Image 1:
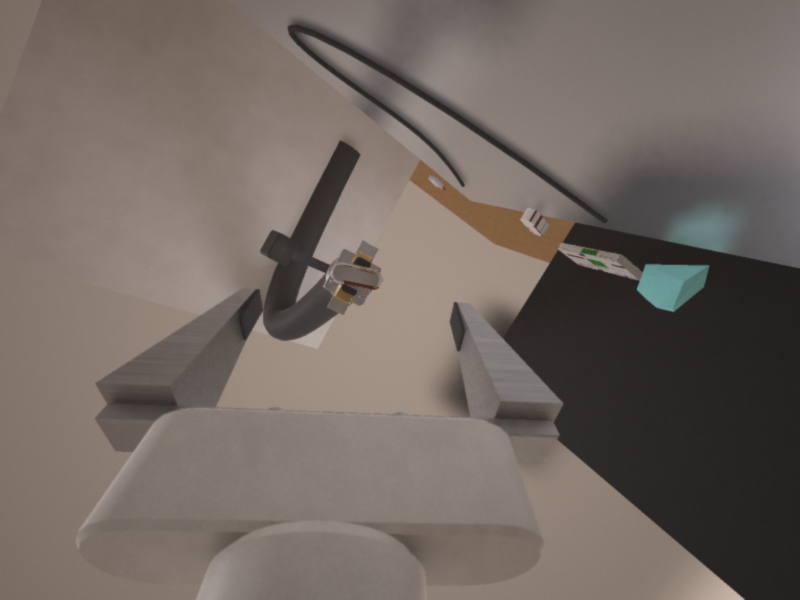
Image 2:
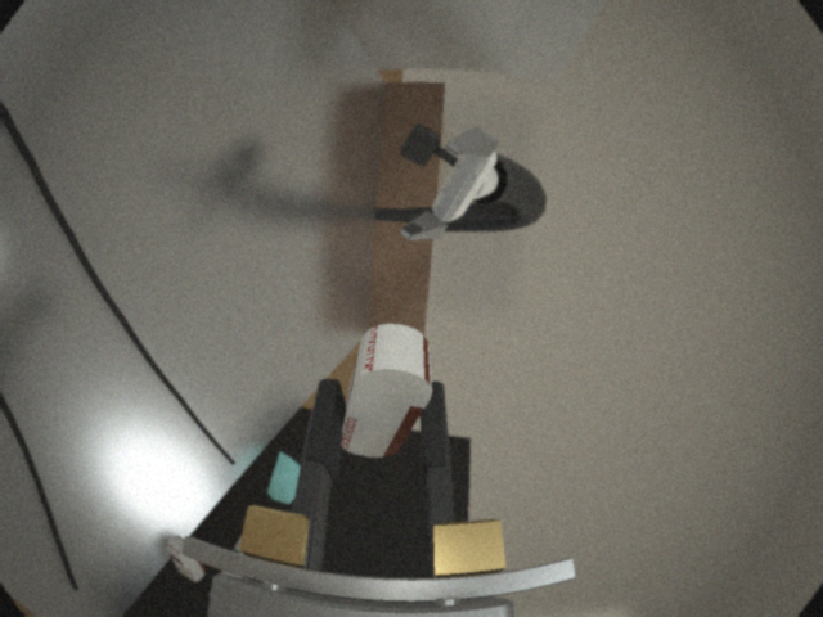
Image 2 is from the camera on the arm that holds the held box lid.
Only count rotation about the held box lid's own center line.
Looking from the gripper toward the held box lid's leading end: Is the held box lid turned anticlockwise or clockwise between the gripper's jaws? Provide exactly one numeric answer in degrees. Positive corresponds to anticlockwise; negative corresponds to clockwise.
-16

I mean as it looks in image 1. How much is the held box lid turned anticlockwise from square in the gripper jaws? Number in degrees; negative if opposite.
16

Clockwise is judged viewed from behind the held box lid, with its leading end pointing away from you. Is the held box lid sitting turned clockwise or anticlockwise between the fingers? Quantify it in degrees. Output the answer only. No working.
16° clockwise
